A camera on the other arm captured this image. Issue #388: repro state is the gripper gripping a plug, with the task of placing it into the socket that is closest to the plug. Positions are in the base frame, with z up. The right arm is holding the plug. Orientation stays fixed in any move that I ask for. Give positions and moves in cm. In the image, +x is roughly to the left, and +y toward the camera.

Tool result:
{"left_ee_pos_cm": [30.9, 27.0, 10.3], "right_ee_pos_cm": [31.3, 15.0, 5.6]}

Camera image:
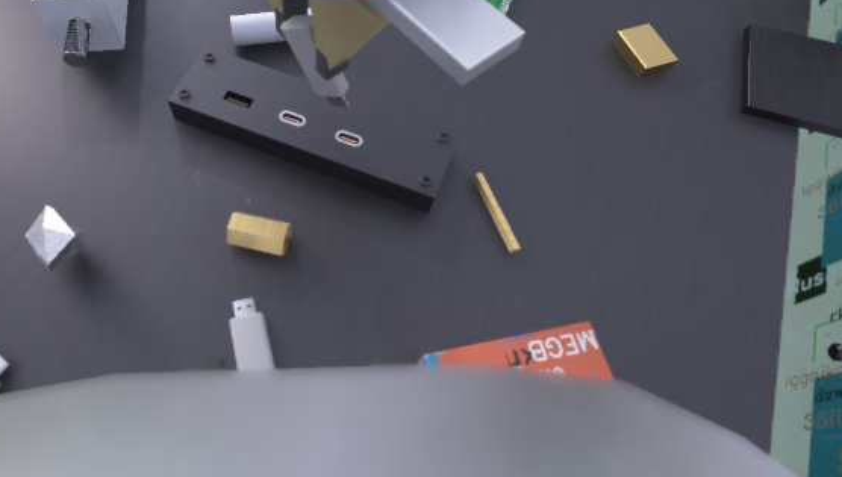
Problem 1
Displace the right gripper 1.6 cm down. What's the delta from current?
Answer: [0.0, 0.0, -1.6]
